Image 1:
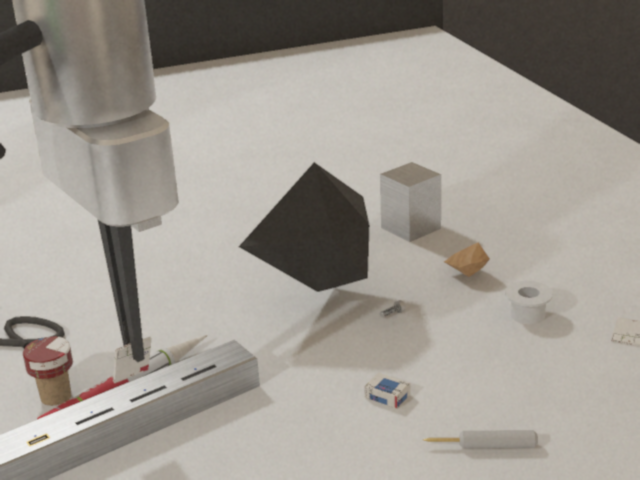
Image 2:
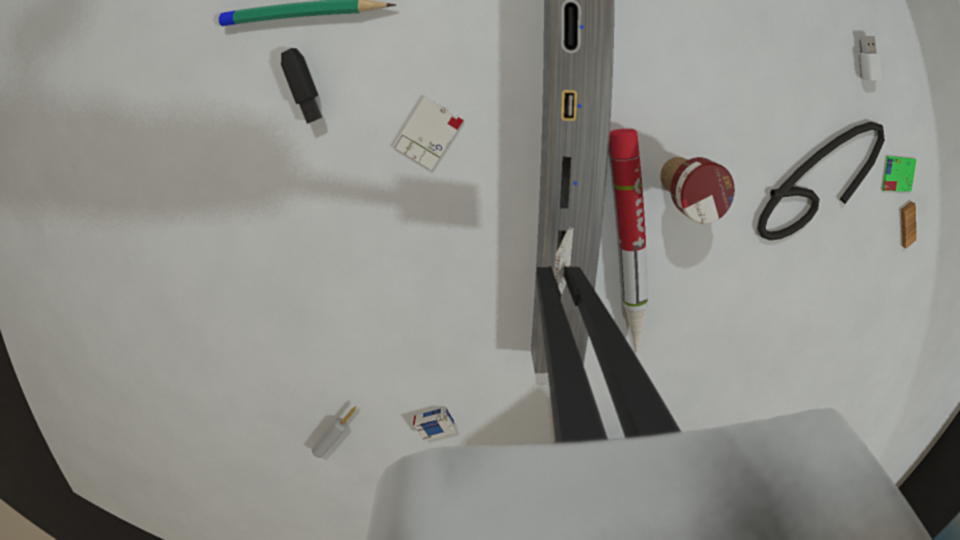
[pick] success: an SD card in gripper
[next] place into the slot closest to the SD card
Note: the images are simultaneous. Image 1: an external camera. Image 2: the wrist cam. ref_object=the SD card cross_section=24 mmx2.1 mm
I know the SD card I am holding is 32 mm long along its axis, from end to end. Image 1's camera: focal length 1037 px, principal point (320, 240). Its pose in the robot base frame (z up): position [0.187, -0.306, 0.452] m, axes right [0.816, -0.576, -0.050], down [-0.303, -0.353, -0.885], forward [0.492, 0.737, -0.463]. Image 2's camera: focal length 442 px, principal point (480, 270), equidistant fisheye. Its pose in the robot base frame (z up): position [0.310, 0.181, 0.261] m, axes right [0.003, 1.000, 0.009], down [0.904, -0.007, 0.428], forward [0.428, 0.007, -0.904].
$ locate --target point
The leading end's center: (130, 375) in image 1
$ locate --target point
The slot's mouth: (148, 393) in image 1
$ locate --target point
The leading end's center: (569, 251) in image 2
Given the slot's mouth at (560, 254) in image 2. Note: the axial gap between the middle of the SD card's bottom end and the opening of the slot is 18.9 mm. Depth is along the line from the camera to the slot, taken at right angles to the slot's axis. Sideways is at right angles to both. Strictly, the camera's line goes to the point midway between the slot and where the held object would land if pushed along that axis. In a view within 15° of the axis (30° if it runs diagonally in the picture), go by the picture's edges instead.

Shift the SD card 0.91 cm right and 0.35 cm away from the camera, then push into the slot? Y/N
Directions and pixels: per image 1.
No. Swing the SD card's rear end 9 degrees left and 19 degrees away from the camera, pivoting on its leading end. Then make that move, and guide it straight in.
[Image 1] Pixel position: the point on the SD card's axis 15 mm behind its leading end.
(132, 360)
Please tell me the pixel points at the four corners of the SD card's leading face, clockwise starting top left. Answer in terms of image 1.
(113, 380), (146, 367), (148, 370), (114, 383)
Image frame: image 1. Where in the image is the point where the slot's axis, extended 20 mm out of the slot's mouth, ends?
(144, 368)
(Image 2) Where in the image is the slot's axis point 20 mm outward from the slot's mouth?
(567, 270)
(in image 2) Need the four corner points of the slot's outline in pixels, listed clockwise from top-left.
(558, 230), (566, 230), (562, 277), (554, 277)
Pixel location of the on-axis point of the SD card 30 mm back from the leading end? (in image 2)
(557, 279)
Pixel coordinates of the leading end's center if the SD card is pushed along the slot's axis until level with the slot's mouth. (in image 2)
(562, 236)
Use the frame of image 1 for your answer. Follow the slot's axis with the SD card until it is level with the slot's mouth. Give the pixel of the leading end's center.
(134, 399)
